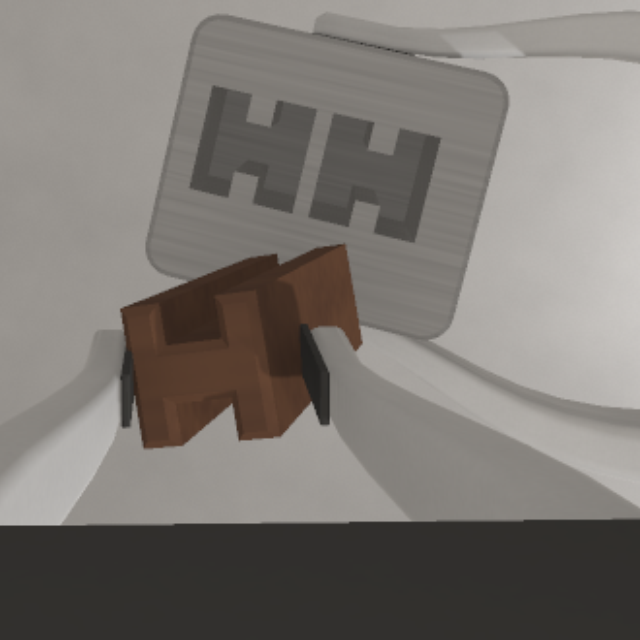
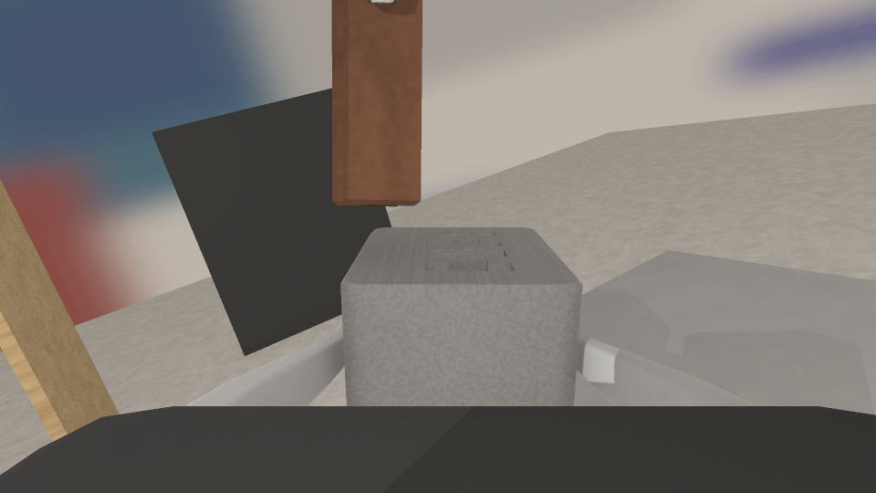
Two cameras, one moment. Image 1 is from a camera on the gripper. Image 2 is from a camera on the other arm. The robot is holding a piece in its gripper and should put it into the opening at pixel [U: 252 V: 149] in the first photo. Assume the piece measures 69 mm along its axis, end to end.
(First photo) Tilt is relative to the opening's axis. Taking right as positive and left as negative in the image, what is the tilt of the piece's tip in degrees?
10°

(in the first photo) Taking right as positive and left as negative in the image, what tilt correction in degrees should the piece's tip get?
-10°

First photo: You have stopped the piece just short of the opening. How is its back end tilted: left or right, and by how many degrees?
Left, 10°

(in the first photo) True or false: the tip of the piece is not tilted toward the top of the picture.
True

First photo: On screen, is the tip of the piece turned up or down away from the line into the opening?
down

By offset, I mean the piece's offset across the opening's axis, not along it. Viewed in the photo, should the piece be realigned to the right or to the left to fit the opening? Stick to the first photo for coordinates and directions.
Left

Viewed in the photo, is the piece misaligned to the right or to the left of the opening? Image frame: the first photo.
Right

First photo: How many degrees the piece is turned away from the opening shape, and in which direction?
24° counterclockwise

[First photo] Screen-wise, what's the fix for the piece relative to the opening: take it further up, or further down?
Take it further up on the screen.

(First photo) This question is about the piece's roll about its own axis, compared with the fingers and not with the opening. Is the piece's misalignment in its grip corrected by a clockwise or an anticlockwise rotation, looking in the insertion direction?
Clockwise

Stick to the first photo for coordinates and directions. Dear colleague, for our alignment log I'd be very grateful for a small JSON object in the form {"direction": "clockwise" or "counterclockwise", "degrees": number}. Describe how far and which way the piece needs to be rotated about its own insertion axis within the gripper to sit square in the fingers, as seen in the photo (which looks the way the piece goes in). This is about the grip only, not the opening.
{"direction": "clockwise", "degrees": 9}
